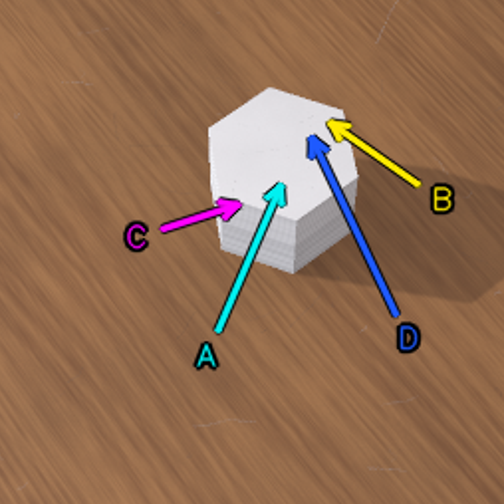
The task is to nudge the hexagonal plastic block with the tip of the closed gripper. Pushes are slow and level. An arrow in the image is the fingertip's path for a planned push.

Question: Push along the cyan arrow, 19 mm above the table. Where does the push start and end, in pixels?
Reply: From [218, 330] to [280, 186]

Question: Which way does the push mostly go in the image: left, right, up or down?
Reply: up

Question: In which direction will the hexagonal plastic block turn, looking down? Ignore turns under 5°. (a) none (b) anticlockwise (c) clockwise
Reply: a
